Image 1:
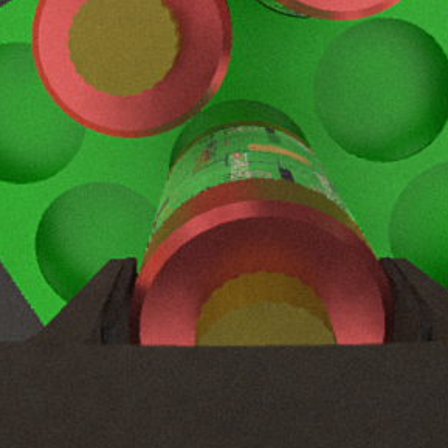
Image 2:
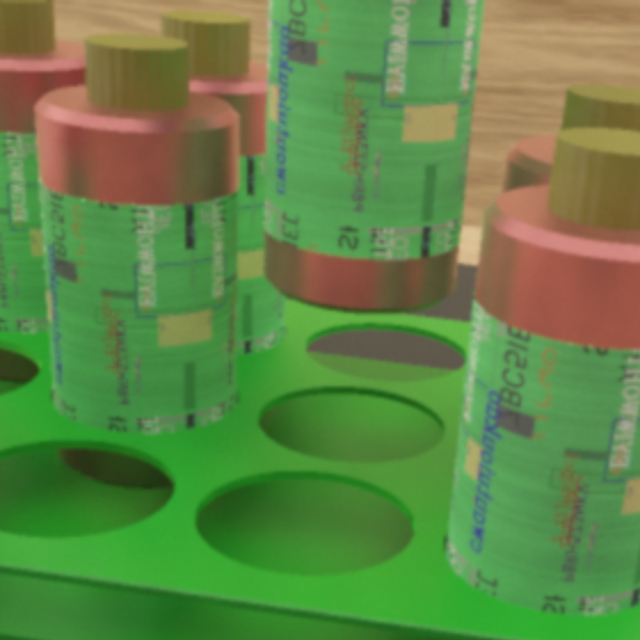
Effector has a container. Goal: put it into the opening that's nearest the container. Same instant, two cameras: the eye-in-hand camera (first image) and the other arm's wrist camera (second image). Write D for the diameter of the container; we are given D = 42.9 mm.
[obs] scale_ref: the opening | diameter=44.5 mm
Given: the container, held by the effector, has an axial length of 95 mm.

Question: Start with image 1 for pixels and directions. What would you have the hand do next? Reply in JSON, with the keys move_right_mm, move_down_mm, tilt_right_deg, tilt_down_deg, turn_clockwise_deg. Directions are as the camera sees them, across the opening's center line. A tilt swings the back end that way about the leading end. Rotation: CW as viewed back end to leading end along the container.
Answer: {"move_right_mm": -0.5, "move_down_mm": 0.1, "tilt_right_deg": 0, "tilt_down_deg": 0, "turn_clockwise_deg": 0}
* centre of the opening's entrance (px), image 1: (241, 171)
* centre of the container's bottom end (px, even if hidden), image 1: (246, 199)
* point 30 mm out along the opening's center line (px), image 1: (244, 196)
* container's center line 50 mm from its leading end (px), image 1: (254, 264)
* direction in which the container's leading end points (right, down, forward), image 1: [0.00, -0.25, 0.97]
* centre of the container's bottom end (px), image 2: (359, 285)
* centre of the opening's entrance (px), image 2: (352, 422)
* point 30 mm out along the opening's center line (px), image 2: (359, 299)
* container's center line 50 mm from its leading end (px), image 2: (374, 46)
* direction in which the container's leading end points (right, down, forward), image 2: [-0.08, 0.87, 0.49]
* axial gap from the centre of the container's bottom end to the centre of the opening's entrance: 33.4 mm
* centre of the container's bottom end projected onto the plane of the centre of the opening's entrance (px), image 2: (351, 422)
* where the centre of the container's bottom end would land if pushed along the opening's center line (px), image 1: (243, 171)
